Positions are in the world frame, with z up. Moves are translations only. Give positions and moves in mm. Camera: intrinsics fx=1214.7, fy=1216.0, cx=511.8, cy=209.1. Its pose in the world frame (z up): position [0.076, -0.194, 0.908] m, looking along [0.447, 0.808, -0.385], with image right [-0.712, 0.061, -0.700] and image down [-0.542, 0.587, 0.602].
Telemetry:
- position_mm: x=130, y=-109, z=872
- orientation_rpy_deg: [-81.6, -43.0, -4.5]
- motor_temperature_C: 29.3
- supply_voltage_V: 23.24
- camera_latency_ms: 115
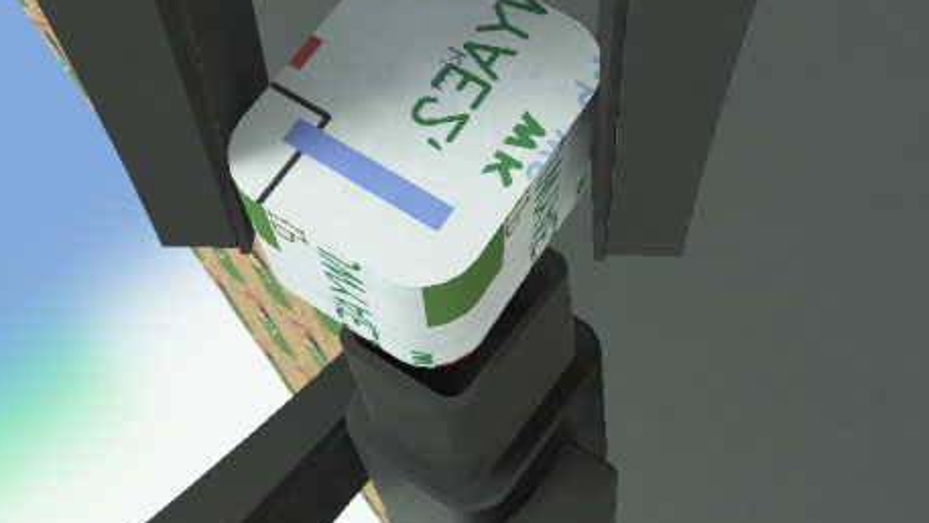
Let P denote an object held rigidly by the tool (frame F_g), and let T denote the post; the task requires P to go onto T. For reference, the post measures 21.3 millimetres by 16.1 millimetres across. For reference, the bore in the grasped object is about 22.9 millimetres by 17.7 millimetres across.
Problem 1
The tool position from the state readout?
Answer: x=130, y=-109, z=872

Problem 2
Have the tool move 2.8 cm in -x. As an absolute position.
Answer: x=102, y=-109, z=872

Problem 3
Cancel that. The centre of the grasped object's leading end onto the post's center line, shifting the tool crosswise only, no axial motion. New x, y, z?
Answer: x=130, y=-109, z=872
